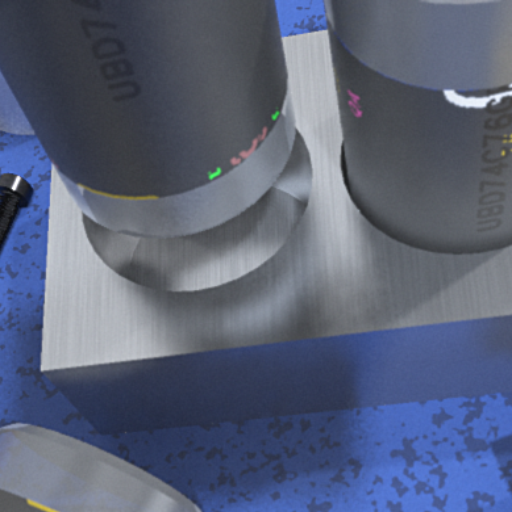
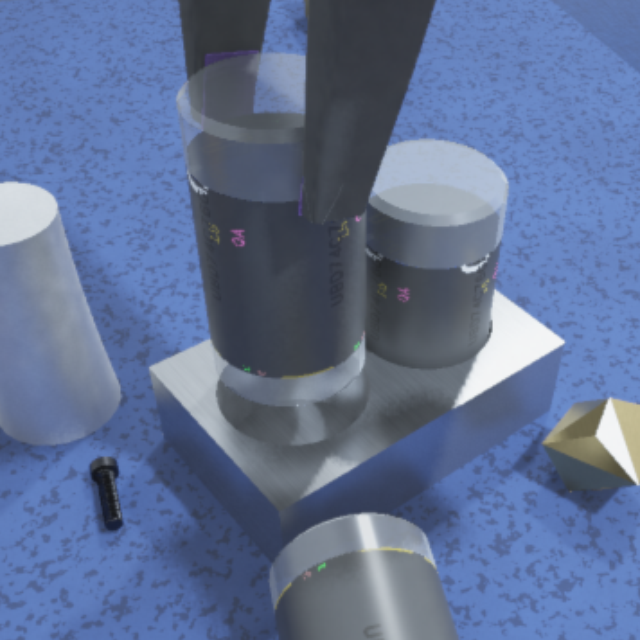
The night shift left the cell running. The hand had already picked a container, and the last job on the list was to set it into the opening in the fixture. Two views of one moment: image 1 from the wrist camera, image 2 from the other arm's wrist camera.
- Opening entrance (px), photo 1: (194, 187)
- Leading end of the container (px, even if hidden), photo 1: (178, 145)
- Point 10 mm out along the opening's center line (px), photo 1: (179, 149)
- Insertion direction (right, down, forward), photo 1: [0.18, 0.33, 0.93]
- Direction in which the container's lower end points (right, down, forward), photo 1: [0.16, 0.36, 0.92]
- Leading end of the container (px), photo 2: (290, 359)
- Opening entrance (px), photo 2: (293, 387)
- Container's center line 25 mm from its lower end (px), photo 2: (285, 284)
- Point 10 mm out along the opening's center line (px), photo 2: (292, 361)
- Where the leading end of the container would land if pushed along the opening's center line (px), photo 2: (292, 386)
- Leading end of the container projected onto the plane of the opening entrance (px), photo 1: (194, 184)

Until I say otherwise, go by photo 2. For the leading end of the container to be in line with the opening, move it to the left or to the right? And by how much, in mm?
Right, 0.4 mm

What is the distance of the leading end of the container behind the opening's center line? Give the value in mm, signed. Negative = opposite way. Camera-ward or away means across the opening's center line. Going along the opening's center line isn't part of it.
0.5

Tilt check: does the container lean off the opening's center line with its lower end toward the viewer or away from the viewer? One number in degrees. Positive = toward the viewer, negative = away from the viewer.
2

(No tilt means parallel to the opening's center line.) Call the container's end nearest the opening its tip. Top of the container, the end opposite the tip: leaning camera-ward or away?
Away
